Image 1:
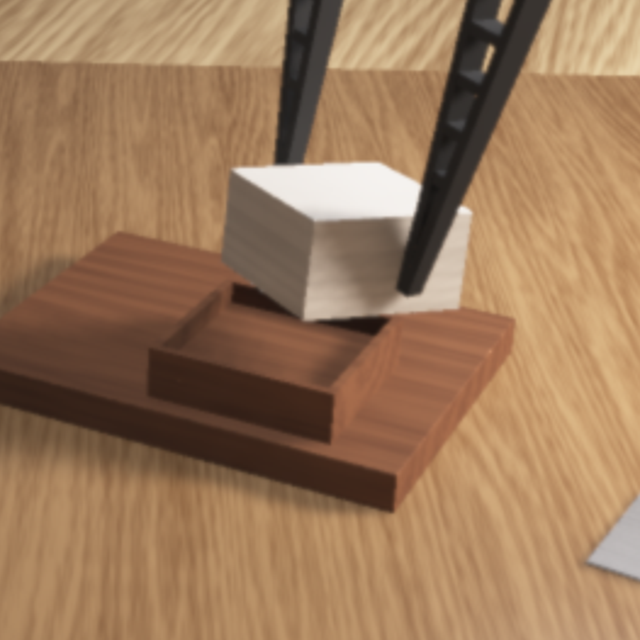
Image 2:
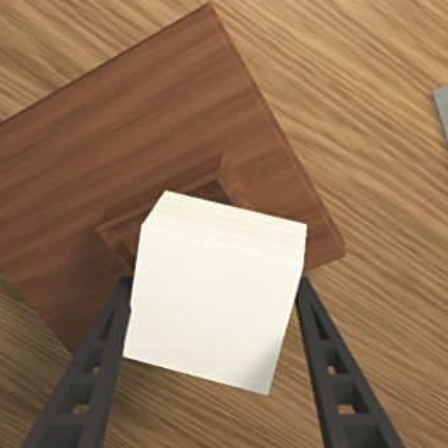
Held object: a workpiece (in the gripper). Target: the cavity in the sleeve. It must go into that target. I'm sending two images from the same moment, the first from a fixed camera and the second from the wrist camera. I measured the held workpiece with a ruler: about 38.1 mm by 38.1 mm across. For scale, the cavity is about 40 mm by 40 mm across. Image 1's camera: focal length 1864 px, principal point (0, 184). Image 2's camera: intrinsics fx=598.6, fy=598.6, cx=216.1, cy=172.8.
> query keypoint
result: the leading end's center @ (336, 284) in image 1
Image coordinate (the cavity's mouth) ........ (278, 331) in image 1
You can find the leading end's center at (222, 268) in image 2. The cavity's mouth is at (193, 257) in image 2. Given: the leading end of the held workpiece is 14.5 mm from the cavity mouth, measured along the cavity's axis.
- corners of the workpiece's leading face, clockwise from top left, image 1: (220, 261), (366, 252), (458, 308), (303, 320)
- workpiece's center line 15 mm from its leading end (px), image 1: (344, 220)
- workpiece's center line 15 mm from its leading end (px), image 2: (212, 298)
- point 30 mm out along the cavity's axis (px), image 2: (173, 322)
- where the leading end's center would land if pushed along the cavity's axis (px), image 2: (228, 240)
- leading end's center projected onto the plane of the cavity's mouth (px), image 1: (332, 343)
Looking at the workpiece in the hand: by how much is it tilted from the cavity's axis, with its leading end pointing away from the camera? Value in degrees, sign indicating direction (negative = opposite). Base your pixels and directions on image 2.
4.9
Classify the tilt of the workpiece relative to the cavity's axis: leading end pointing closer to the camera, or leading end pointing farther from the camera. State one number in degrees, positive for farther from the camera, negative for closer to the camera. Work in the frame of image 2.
4.9
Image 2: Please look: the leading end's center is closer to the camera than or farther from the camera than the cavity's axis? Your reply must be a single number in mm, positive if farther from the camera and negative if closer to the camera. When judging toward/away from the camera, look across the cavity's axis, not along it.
-9.1
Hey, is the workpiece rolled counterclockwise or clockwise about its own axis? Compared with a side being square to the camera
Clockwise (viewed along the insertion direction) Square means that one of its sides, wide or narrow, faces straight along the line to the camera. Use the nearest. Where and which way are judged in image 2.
counterclockwise
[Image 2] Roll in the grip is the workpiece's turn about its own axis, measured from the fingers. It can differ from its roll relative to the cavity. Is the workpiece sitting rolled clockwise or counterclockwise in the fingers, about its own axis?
clockwise
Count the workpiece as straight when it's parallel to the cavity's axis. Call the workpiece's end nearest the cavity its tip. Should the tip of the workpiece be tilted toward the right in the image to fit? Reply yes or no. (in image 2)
no
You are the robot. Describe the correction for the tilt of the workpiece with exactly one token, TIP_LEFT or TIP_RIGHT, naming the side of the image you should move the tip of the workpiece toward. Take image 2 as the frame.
TIP_LEFT
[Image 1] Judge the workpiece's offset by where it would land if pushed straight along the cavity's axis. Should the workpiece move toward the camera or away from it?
away
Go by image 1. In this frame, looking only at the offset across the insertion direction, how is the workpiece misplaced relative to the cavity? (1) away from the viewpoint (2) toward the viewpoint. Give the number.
2
